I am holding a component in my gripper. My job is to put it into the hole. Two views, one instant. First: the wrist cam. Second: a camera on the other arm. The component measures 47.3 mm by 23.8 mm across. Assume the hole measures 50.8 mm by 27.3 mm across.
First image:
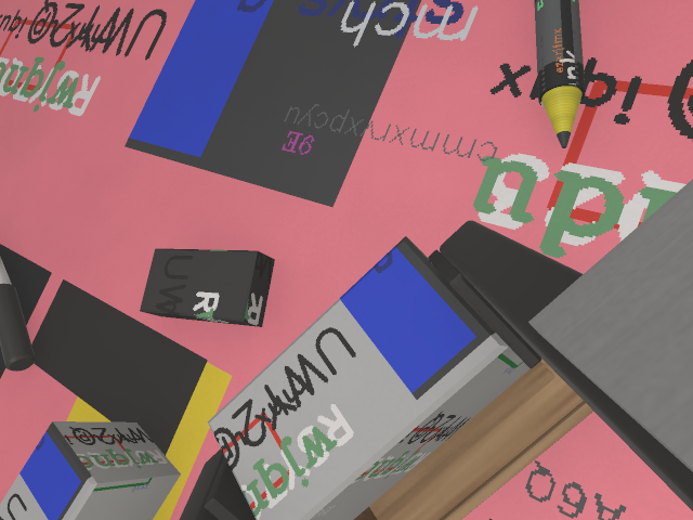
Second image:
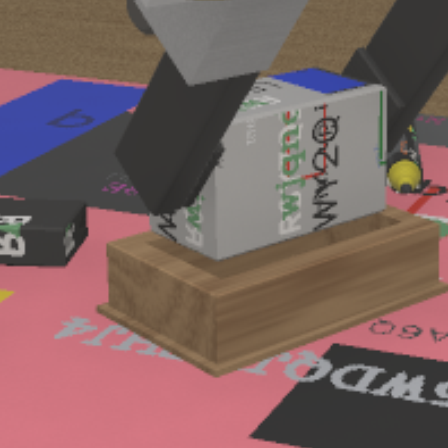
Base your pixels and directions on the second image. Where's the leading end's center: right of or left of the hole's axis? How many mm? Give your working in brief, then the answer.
Leading end at x=270, y=222, hole at x=276, y=232
Gap along the axis ≈ 1.8 mm
Pushed straight in, it lands at x=270, y=230
Its miss has a component of 6.1 px left
Scale that way ≈ 4.55 px/mm
Offset = 6.1 / 4.55 = 1.3 mm
Answer: Left, 1.3 mm
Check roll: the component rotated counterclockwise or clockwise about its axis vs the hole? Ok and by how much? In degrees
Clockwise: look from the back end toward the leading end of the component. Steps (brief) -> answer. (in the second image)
Across its leading end, its midline runs from x=185, y=247 to x=347, y=200
Matched to the hole, that would run from x=185, y=247 to x=347, y=200
So it's rolled about 0°
Answer: 0°
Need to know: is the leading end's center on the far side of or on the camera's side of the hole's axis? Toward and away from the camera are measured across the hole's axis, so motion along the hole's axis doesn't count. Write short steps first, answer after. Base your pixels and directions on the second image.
The second image: leading end at x=270, y=222, hole at x=276, y=232
The first image: leading end at x=401, y=398, hole at x=410, y=405
Let g be the gap along the axis, d the offset away from the second image's camera, and s the offset to the right in the second image
s ≈ -1.3 mm
In the second image it looks 2.1 mm out along the axis: 0.94 g + 0.35 d = 2.1
In the first image it looks -1.2 mm across the axis (down is positive): -1.0 d - 0.1 s = -1.2
Solving: g = 1.7 mm, d = 1.3 mm
Answer: Far side
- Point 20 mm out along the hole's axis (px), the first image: x=374, y=401
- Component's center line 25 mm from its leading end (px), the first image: x=350, y=389
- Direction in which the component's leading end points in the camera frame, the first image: [0.43, 0.28, 0.86]
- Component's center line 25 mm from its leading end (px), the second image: x=269, y=112
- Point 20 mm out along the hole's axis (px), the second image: x=275, y=144
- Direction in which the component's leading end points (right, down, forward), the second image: [-0.01, 0.96, 0.29]
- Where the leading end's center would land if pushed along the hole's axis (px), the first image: x=404, y=398
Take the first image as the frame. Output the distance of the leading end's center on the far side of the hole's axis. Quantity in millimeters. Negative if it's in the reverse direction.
1.5
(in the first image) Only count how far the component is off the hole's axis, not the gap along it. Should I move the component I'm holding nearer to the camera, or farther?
I should move it nearer.
